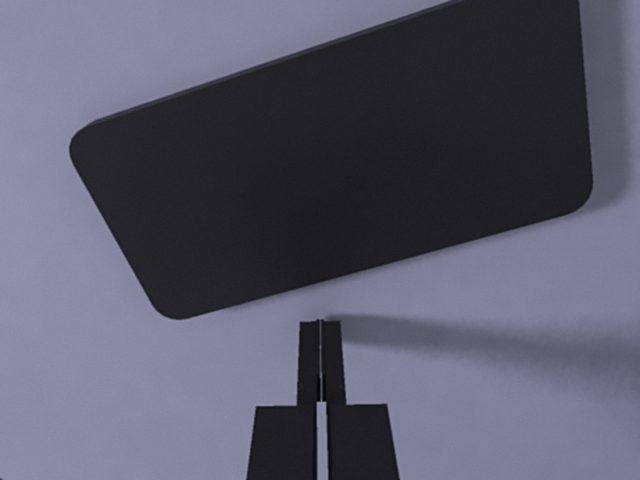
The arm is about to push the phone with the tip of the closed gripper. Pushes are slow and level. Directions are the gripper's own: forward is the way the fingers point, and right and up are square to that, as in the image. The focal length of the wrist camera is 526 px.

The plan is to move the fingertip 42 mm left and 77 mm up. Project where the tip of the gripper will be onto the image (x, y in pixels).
(169, 120)

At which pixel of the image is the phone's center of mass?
(336, 168)

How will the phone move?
It slides, and turns clockwise by about 45° (seen from above).
